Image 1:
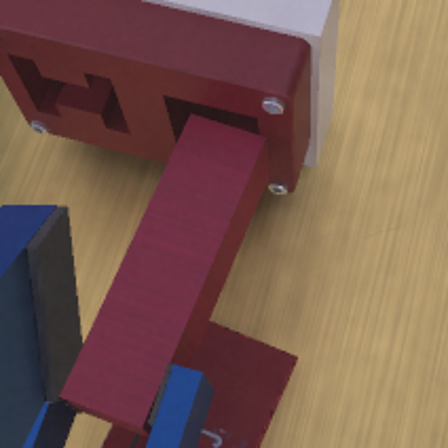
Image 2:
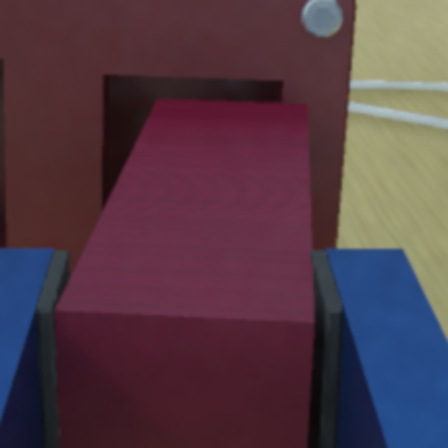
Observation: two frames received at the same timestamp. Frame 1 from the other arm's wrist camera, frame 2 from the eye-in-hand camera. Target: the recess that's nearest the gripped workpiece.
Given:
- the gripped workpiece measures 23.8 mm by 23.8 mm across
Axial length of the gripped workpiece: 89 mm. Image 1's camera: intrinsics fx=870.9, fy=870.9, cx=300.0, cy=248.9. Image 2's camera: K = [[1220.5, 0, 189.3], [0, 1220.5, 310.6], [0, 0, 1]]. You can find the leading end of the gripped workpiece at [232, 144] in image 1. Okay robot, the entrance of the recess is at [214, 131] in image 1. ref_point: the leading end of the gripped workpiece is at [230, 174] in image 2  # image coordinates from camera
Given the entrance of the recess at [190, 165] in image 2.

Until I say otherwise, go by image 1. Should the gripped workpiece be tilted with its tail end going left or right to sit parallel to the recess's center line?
Right

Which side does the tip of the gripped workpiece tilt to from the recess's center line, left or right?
Right

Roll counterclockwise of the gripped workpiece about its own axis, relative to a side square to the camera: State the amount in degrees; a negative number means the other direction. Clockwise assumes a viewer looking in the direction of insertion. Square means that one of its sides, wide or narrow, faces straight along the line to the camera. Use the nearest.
+16

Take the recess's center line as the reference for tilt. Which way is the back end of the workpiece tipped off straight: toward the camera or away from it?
The back end is tipped away from the camera.

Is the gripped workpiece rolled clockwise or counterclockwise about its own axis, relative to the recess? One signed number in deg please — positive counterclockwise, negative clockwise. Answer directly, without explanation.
+1

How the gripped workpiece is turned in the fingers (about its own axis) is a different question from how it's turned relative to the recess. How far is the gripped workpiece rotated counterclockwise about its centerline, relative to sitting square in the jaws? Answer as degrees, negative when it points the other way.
-1
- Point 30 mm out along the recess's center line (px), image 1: [183, 217]
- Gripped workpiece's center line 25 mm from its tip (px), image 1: [200, 215]
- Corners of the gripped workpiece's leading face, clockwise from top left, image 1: [190, 113], [266, 137], [271, 172], [201, 150]
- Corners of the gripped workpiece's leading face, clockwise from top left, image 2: [157, 98], [307, 104], [299, 246], [156, 240]
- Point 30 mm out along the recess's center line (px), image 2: [190, 216]
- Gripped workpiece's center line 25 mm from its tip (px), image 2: [221, 221]
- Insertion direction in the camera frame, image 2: [0.00, -0.35, 0.94]
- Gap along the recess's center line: 0.0026 m
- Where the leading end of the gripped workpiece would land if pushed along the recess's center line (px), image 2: [229, 170]
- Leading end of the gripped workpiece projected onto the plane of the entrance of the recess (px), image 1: [234, 137]
